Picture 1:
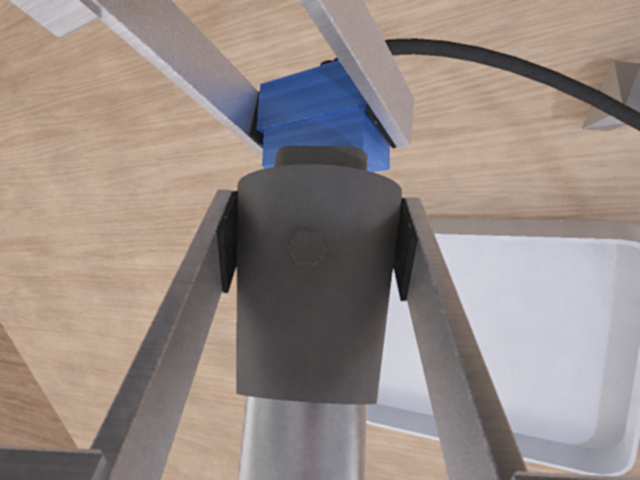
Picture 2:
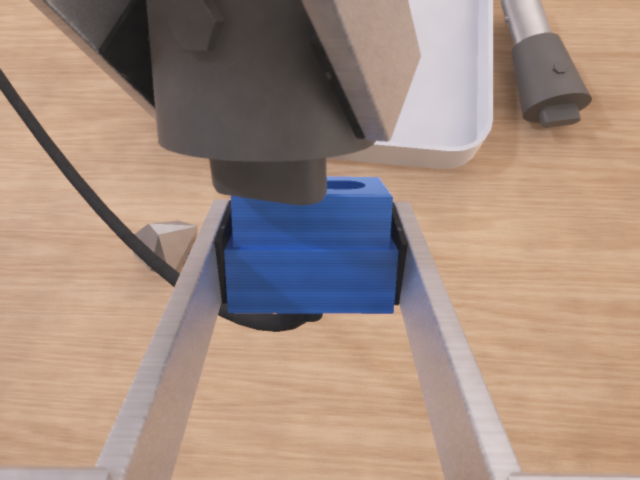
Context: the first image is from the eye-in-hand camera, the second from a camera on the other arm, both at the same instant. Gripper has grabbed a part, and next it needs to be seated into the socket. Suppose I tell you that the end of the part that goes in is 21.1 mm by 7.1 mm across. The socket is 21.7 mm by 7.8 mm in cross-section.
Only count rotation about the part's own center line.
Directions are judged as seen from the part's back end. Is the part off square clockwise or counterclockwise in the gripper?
counterclockwise
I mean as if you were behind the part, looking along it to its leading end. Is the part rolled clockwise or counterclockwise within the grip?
counterclockwise
